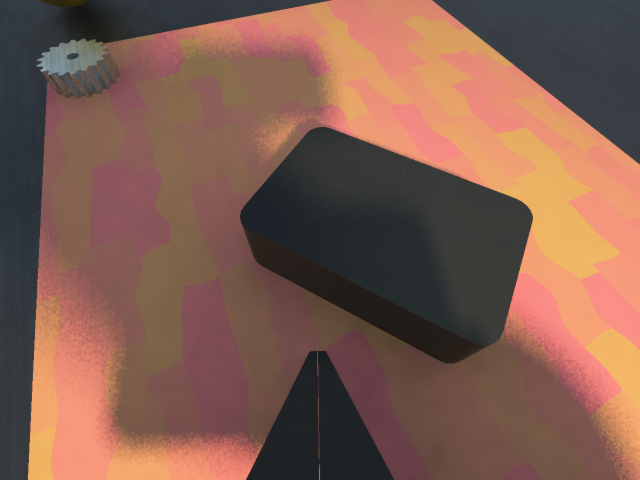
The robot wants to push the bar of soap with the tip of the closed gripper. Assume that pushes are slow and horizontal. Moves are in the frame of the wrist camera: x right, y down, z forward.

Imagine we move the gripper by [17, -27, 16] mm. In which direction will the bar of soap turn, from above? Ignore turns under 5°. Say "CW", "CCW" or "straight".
straight

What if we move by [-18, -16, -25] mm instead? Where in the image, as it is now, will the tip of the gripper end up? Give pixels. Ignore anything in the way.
[241, 324]

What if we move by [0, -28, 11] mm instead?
[318, 264]

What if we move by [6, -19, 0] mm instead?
[335, 295]

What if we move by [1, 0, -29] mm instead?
[319, 404]

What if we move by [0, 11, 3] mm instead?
[317, 388]
